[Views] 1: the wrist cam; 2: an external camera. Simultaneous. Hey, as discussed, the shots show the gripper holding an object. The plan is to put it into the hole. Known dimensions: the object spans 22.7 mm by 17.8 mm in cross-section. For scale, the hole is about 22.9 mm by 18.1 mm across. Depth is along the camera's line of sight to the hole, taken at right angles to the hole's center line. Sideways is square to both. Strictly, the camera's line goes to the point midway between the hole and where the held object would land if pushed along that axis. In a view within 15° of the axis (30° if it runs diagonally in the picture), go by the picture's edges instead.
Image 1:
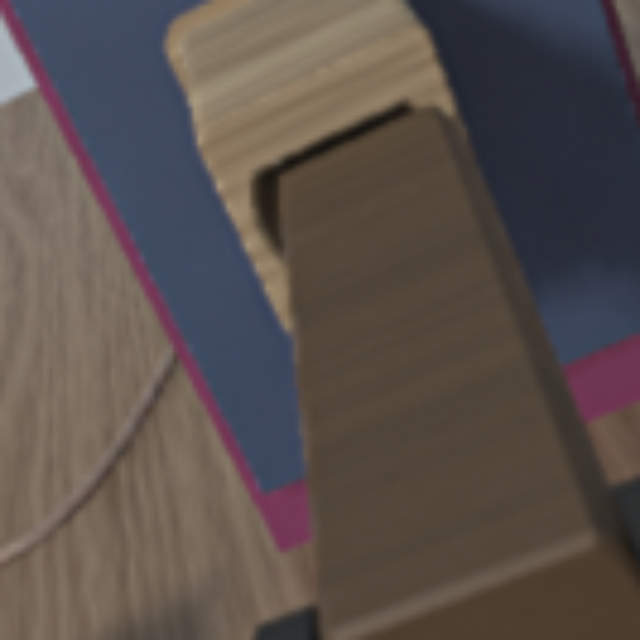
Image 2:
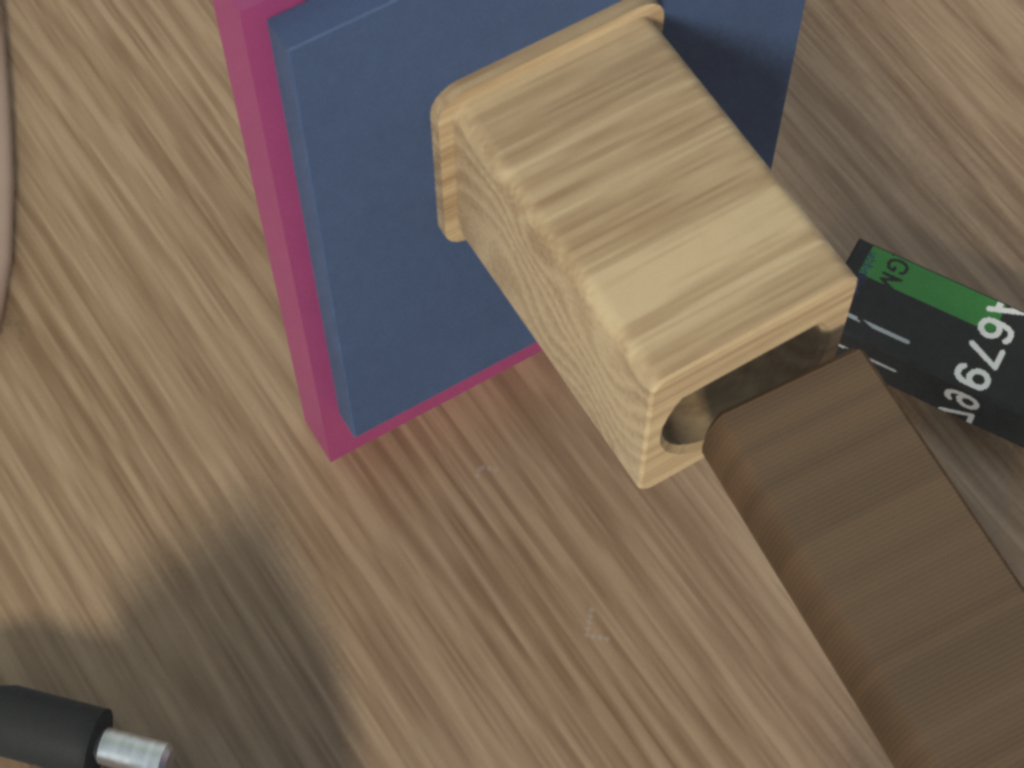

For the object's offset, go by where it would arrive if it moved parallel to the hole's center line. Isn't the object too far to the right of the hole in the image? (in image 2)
Yes
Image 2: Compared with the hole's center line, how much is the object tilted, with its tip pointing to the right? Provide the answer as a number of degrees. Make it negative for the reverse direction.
4
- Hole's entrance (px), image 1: [353, 189]
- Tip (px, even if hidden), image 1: [376, 186]
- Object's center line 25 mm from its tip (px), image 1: [398, 276]
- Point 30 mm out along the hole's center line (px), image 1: [395, 287]
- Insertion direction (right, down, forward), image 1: [-0.06, -0.52, 0.85]
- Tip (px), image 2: [782, 401]
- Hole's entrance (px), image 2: [745, 389]
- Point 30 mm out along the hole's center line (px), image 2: [894, 588]
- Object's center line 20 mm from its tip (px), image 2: [870, 539]
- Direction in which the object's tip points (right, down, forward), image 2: [-0.45, -0.79, 0.41]
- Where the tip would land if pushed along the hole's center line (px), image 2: [763, 377]
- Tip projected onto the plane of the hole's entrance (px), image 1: [371, 176]
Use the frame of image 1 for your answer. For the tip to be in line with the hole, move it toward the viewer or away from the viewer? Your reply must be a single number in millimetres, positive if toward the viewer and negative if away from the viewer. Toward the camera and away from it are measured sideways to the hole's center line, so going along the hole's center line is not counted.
-0.6
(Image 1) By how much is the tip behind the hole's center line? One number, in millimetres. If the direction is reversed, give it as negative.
-0.6
